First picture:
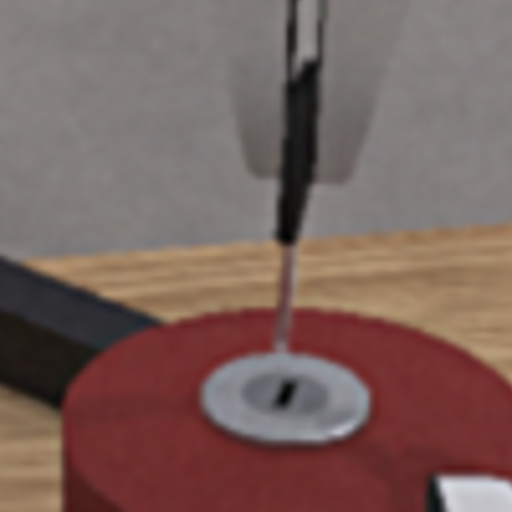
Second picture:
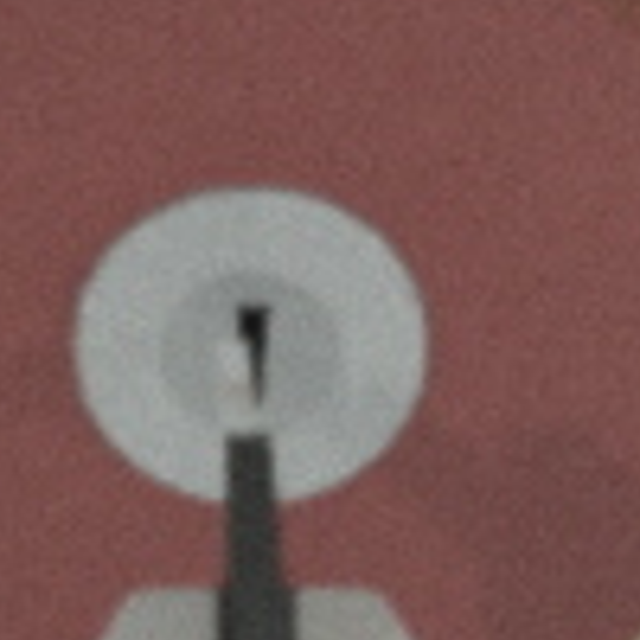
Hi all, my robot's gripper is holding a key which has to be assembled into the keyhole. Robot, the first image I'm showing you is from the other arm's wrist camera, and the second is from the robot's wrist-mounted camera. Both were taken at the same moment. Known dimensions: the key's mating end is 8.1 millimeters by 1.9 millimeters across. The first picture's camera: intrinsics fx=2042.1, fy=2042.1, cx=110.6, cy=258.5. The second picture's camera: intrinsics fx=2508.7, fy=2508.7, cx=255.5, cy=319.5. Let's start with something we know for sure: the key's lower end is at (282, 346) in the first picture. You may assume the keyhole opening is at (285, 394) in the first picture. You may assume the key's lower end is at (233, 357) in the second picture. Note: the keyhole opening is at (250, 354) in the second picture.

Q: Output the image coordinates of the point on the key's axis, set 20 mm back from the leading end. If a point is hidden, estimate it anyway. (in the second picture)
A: (243, 517)

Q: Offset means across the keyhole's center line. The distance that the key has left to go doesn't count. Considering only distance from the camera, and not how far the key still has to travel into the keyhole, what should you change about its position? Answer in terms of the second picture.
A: Move it farther from the camera

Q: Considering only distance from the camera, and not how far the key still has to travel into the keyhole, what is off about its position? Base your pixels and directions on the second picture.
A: It is too close to the camera

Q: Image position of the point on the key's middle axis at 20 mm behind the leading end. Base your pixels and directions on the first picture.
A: (291, 239)

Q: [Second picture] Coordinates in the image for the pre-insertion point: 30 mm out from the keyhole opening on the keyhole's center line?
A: (249, 563)

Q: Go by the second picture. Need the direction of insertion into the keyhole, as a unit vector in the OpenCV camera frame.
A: [0.00, -0.44, 0.90]

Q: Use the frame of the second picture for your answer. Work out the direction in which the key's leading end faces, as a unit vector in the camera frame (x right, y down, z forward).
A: [-0.04, -0.52, 0.86]

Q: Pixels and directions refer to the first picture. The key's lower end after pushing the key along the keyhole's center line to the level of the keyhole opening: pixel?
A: (280, 383)

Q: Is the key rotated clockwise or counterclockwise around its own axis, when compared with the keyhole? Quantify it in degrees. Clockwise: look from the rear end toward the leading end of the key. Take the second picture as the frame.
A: 4 degrees counterclockwise

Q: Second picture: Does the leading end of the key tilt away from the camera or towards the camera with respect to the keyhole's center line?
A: towards

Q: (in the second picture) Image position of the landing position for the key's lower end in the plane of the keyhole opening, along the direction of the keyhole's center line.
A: (234, 316)

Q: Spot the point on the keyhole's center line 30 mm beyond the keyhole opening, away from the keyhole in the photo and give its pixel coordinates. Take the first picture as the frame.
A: (294, 225)

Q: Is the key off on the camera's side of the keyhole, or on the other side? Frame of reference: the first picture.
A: the other side
